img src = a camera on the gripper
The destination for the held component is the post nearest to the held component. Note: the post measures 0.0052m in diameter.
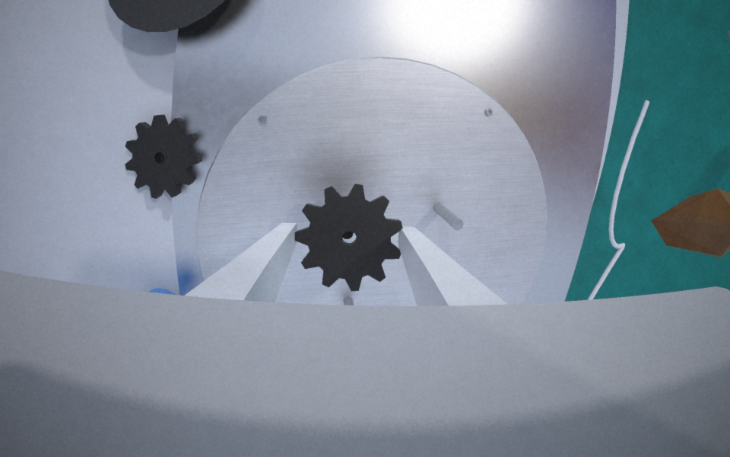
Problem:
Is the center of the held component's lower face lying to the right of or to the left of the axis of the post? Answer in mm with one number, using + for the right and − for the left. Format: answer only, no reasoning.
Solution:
1

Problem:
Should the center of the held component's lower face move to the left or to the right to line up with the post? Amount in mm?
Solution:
1 mm left

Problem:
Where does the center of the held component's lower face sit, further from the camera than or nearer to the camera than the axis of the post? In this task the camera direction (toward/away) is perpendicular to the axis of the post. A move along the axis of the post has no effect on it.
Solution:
Nearer

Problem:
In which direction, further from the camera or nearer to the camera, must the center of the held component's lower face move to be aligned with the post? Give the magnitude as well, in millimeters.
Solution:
1 mm further

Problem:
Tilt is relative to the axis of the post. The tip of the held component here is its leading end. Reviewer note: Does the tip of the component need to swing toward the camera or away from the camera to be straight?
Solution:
The tip needs to swing 13° toward the camera.
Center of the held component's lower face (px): (349, 236)
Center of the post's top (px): (347, 233)
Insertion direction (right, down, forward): [-0.12, -0.32, 0.94]
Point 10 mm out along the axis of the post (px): (349, 241)
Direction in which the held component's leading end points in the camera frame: [-0.04, -0.12, 0.99]
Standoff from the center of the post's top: 7 mm
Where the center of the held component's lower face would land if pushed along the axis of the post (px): (347, 230)
